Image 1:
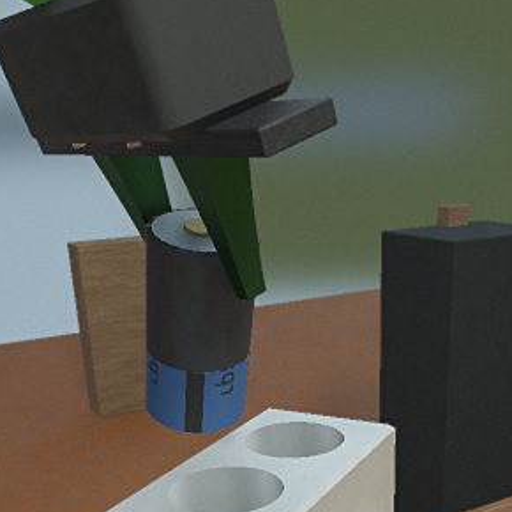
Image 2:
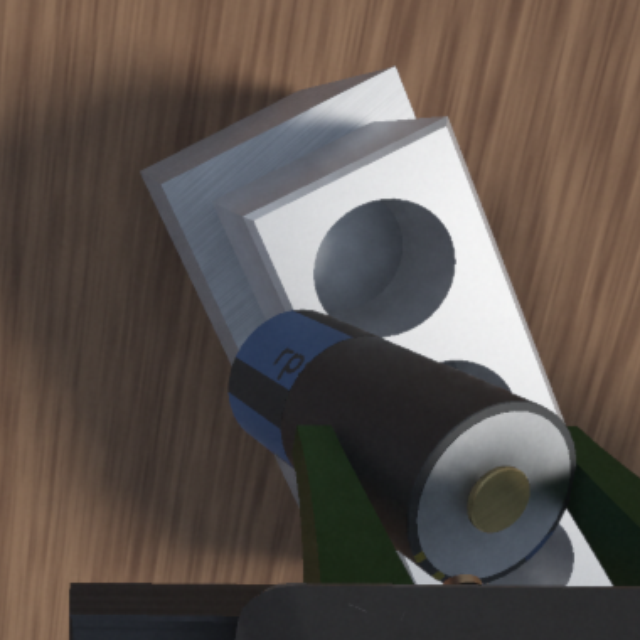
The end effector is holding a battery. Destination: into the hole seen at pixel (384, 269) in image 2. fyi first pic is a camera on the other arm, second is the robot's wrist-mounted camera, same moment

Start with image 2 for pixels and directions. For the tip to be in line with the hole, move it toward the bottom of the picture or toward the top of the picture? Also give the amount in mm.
Up, 23.7 mm
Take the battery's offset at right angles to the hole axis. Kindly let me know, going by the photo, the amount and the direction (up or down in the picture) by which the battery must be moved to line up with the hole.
Up, 23.7 mm
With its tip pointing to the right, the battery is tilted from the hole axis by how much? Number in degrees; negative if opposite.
-18
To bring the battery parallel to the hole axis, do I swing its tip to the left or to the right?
Right
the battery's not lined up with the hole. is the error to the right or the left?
to the left
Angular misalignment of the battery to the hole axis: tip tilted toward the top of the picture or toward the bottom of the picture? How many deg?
Up, 2 deg
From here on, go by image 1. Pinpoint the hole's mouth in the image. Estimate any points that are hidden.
[294, 438]
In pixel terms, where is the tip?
[195, 404]
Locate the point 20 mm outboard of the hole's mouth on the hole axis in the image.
[292, 381]
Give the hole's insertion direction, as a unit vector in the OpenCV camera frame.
[0.03, 0.92, 0.39]
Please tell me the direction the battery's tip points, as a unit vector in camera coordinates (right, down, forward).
[-0.12, 0.78, 0.62]
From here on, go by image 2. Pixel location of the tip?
[291, 377]
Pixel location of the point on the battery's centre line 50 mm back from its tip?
[446, 468]
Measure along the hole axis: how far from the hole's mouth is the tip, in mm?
11.6 mm
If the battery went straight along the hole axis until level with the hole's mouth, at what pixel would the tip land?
[280, 364]
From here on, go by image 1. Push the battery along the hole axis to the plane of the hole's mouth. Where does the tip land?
[198, 436]
